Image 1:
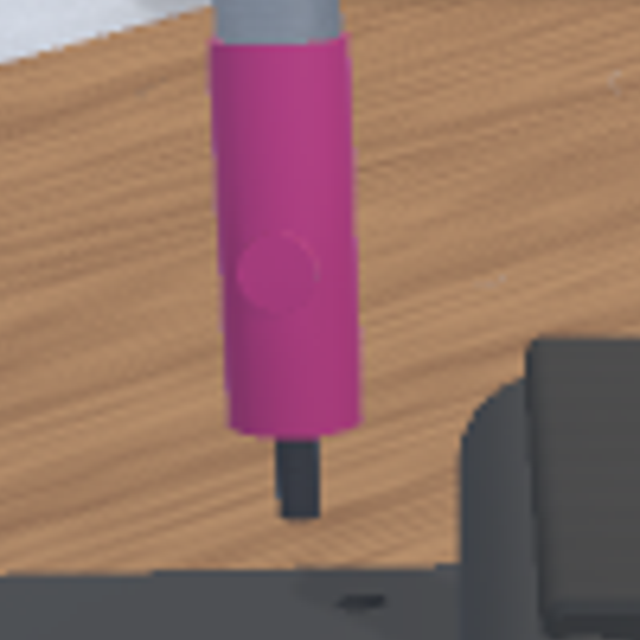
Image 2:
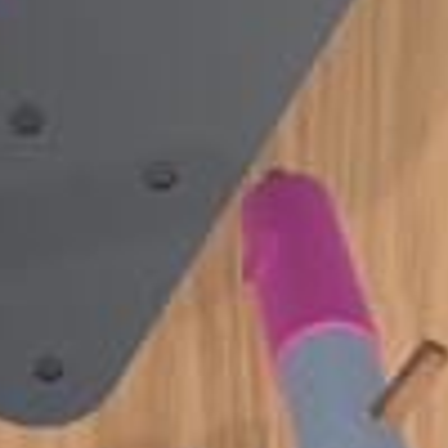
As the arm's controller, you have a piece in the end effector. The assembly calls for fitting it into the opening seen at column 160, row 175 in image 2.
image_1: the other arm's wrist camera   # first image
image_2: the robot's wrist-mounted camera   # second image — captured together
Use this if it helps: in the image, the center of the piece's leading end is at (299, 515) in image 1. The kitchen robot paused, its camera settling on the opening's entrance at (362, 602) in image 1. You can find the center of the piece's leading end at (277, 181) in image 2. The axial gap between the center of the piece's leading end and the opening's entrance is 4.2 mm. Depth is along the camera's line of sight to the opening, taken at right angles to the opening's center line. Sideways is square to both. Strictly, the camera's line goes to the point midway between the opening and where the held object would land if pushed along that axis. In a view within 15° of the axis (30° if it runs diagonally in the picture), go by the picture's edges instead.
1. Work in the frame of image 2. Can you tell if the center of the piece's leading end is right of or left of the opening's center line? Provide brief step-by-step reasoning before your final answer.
Leading end at (277, 181), opening at (160, 175)
Gap along the axis ≈ 4.2 mm
Pushed straight in, it lands at (271, 167)
Its miss has a component of 108.8 px right
Scale that way ≈ 7.5 px/mm
Offset = 108.8 / 7.5 = 14.5 mm
Final answer: Right
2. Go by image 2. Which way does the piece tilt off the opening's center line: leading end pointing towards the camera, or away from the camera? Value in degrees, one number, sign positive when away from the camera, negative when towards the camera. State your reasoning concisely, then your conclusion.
Leading end at (277, 181)
50 mm back along its center line: (339, 406)
If it were straight, that would be at (355, 399)
The difference has a component of 2.8 px away from the camera
At about 7.35 px/mm, that's 2.8 / 7.35 = 0.4 mm
Its tail end leans asin(0.4 / 50) = 0° that way
Final answer: 0
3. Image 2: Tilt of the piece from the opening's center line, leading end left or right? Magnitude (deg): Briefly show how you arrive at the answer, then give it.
Leading end at (277, 181)
50 mm back along its center line: (339, 406)
If it were straight, that would be at (355, 399)
The difference has a component of 17.4 px left
At about 9.62 px/mm, that's 17.4 / 9.62 = 1.8 mm
Its tail end leans asin(1.8 / 50) = 2° that way, so its leading end points right
Final answer: Right, 2 degrees
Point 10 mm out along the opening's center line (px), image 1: (354, 490)
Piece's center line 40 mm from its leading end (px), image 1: (279, 67)
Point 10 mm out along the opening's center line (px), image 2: (168, 210)
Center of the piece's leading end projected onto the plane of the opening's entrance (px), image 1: (302, 559)
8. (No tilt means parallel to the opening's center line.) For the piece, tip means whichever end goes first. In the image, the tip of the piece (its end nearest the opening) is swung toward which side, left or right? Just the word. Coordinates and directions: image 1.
left
